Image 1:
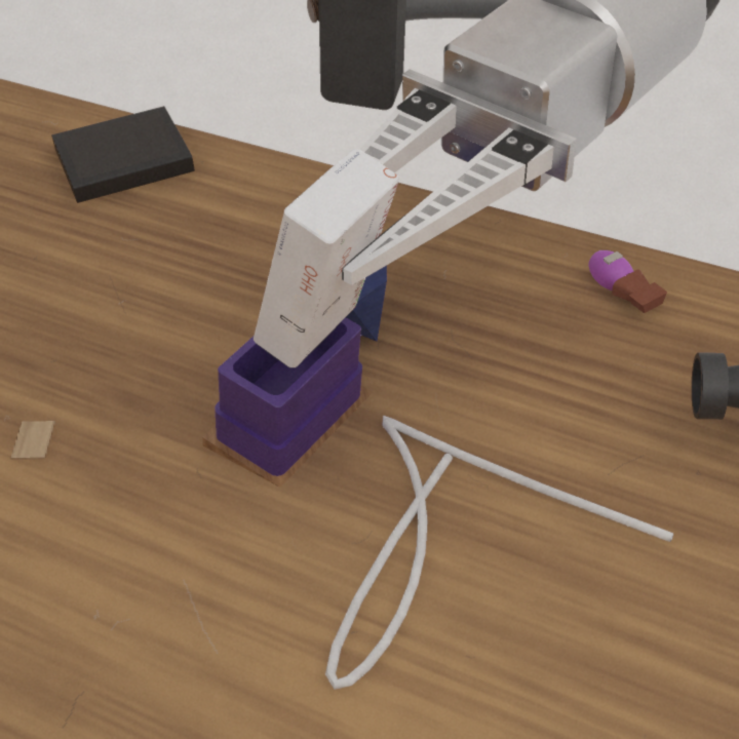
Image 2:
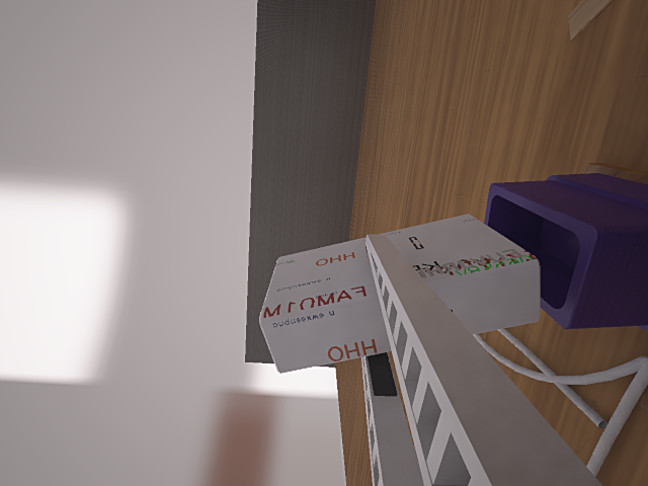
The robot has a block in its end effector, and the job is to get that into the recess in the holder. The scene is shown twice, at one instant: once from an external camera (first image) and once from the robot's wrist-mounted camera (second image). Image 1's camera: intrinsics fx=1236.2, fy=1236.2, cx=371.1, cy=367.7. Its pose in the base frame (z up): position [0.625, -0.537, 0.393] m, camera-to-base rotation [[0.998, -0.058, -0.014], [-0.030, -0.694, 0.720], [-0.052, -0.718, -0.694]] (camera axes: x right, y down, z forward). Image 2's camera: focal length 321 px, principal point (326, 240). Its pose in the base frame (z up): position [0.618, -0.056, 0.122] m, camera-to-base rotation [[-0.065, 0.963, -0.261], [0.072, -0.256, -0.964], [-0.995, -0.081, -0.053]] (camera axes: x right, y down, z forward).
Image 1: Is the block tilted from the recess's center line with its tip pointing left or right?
left

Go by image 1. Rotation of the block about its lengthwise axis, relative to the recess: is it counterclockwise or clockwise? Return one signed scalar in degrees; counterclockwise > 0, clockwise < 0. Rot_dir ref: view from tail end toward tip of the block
2

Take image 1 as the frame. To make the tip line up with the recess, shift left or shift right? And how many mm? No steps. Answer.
left, 6 mm

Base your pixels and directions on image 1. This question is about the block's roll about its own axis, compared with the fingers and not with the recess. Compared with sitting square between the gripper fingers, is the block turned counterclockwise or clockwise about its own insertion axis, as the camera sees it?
Counterclockwise

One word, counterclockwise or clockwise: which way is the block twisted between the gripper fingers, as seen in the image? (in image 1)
counterclockwise

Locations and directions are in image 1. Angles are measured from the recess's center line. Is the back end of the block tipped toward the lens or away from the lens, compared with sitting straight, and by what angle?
Toward the lens, 7°

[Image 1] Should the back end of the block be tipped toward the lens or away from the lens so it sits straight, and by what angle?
Away from the lens, 7°

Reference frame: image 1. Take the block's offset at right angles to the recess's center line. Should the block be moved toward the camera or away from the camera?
toward the camera

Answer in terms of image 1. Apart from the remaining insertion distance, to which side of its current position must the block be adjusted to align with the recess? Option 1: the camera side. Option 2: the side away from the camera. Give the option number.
1
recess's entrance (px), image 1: (290, 347)
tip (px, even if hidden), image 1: (305, 322)
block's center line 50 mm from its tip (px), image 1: (328, 244)
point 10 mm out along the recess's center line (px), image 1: (291, 331)
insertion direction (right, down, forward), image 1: [-0.06, 0.66, 0.75]
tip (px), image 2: (498, 259)
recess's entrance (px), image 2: (521, 244)
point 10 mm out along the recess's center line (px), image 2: (493, 245)
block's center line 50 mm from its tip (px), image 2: (356, 290)
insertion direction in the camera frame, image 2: [1.00, -0.05, 0.00]
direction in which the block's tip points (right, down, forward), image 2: [0.97, -0.22, -0.07]
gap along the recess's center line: 11 mm
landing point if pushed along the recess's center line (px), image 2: (532, 257)
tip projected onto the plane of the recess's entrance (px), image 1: (304, 340)

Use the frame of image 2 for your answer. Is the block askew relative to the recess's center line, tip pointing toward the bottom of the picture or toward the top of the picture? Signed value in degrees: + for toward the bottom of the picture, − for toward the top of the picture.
-10

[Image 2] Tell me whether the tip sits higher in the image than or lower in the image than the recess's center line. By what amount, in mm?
lower, 5 mm
